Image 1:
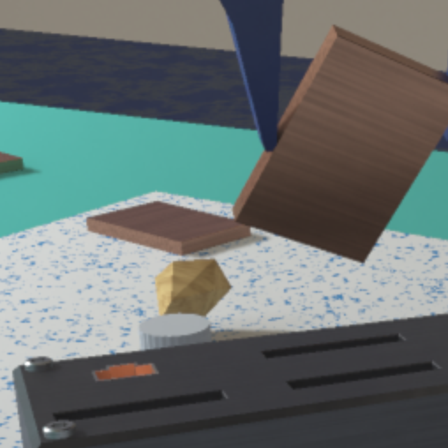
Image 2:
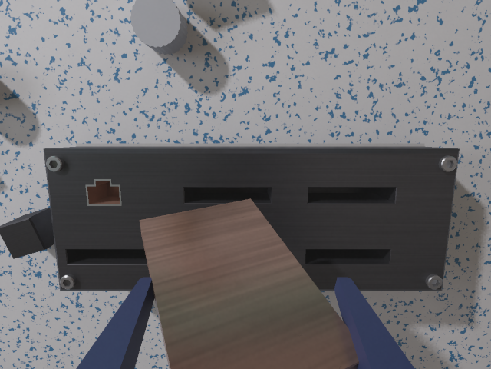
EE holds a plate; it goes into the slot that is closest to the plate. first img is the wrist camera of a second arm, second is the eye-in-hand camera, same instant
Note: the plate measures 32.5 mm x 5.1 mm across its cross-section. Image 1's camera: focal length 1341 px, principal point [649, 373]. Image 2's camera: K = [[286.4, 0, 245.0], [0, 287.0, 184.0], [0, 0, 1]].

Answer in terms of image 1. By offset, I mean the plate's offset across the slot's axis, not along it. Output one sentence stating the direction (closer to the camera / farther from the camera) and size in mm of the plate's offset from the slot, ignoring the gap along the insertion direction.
The plate is 2 mm closer to the camera.

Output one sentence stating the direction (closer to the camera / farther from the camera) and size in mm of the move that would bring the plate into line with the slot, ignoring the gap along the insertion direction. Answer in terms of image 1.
Move it 2 mm farther from the camera.

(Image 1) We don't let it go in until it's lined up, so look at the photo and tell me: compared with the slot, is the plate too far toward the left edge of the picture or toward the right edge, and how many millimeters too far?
Toward the left edge, 7 mm

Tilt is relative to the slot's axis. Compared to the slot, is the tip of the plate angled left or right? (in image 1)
Left.

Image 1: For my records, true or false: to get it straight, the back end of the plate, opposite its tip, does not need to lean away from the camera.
False
